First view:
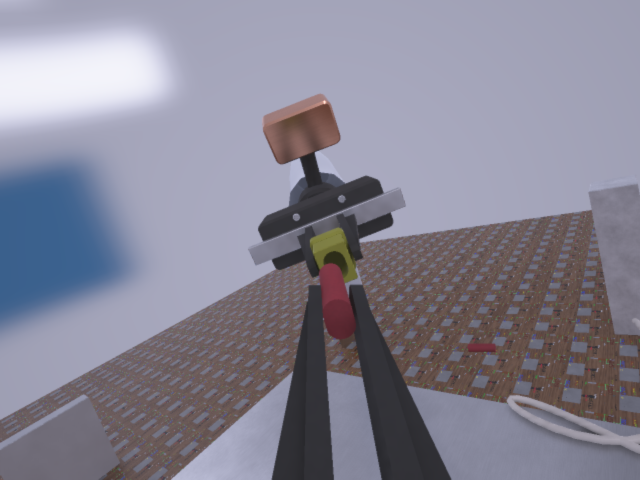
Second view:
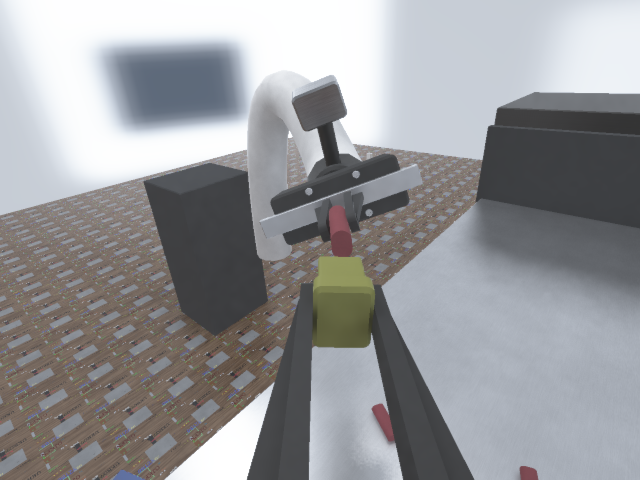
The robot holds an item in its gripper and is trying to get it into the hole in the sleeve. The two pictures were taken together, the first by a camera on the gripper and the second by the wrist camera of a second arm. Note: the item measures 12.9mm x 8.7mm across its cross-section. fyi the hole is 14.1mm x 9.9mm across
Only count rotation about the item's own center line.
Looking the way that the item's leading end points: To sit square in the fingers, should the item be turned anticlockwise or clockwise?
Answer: Clockwise
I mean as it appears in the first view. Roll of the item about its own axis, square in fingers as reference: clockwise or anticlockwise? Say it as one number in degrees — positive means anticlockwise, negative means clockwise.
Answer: 15
